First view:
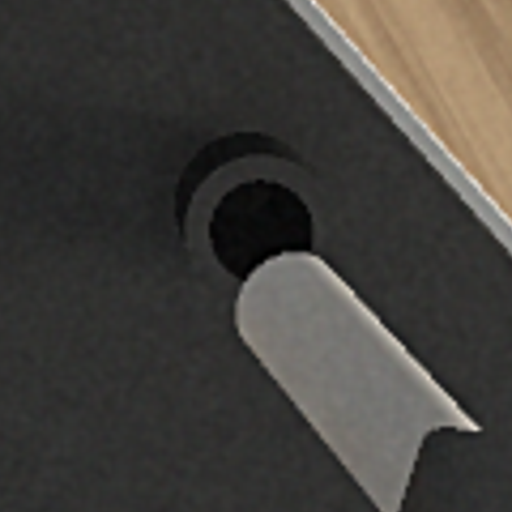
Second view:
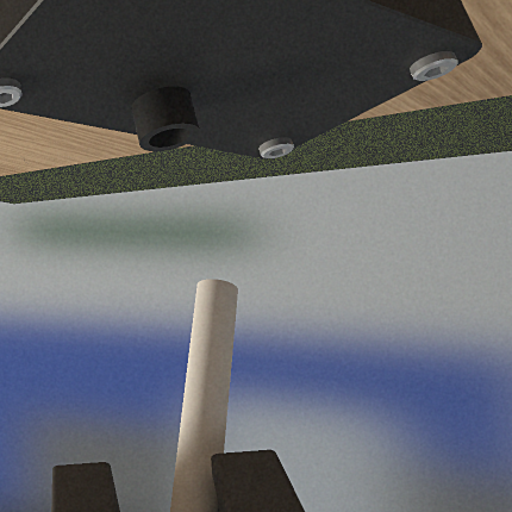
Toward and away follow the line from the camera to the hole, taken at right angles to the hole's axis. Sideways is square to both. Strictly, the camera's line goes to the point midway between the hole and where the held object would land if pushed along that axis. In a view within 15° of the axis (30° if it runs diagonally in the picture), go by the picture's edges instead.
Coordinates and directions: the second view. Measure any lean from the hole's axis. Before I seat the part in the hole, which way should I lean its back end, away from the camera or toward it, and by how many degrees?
Away from the camera, by 14.0 degrees.
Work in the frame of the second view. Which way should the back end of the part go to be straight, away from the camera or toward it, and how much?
Away from the camera, 14.0 degrees.
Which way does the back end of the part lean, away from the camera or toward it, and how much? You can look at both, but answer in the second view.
Toward the camera, 14.0 degrees.
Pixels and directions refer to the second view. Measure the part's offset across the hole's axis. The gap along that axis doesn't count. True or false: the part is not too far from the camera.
False
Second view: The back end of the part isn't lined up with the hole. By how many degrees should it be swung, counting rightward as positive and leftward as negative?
+16.7°
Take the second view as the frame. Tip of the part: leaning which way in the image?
Right
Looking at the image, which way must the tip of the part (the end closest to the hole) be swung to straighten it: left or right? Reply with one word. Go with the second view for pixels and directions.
left
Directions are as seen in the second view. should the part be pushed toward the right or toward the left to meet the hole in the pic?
toward the left
